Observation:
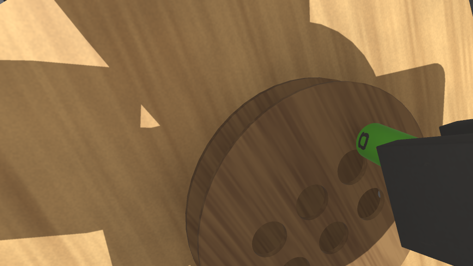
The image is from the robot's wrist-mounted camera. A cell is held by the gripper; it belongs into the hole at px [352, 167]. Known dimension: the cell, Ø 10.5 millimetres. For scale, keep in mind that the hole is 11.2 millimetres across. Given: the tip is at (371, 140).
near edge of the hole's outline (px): (339, 162)
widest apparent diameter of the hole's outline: 37 px
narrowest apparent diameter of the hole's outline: 27 px
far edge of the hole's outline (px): (365, 172)
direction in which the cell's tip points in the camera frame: [-0.24, -0.27, 0.93]
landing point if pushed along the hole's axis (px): (363, 137)
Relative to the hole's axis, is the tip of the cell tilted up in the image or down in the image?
up
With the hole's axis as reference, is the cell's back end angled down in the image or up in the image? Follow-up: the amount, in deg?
down, 4.6°
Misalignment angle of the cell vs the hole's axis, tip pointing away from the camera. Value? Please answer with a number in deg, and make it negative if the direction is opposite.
7.4
